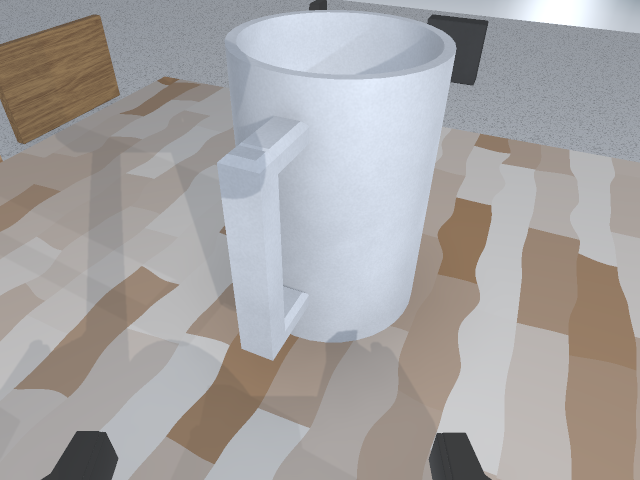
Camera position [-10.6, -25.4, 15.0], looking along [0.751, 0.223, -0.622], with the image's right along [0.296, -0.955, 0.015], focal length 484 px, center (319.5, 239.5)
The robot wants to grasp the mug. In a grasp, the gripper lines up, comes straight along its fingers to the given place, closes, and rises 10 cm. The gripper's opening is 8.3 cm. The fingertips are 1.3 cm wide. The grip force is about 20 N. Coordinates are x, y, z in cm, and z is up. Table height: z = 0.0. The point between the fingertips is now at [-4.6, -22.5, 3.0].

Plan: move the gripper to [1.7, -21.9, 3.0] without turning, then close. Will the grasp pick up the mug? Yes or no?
Yes

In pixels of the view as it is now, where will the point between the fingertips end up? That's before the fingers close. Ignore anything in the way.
[322, 282]

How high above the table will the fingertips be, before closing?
3.0 cm

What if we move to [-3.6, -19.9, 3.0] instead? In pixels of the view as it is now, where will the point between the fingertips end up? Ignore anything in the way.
[202, 388]
